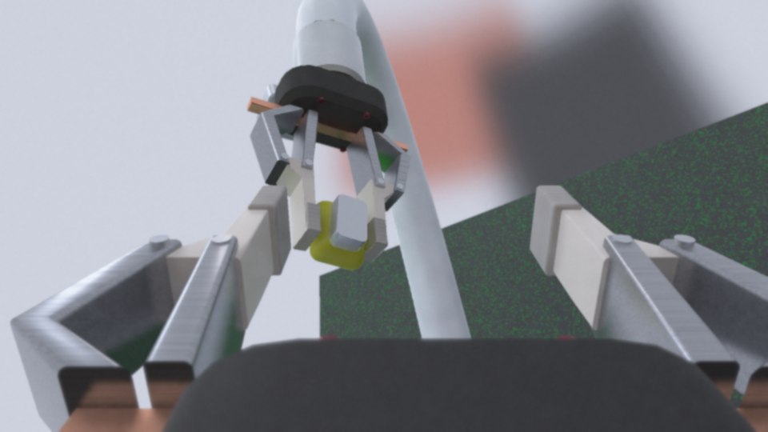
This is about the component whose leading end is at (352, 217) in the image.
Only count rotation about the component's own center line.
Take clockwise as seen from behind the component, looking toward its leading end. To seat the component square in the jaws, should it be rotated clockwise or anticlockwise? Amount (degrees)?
clockwise, 6 degrees
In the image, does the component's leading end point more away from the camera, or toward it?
toward
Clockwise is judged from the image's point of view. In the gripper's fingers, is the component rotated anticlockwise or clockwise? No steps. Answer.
clockwise
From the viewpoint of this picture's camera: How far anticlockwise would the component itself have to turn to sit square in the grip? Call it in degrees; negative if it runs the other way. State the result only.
6
